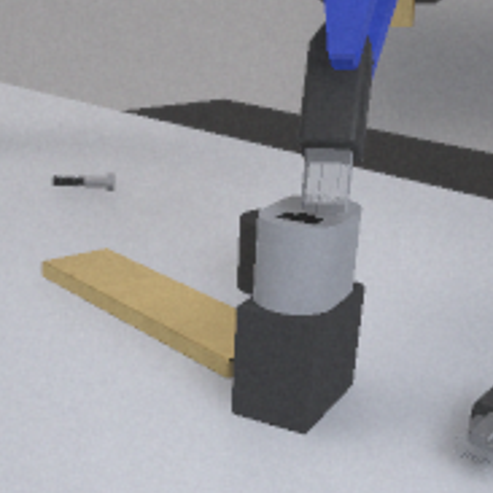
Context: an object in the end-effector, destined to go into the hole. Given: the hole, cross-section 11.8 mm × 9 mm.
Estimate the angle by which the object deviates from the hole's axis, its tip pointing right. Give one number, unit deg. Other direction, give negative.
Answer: -2
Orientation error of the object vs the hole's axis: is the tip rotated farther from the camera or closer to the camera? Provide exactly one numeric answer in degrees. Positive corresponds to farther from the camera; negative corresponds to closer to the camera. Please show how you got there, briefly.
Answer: If it were straight, the object would be seen about 75° from end-on
It's seen about 109° from end-on
Its tail end leans 109 - 75 = 34° farther from the camera, so its tip points closer to the camera
Final answer: -34
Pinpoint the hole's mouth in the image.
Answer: (300, 218)
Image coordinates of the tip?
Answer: (323, 208)
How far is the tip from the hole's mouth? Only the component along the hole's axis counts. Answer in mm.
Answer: 5.3 mm
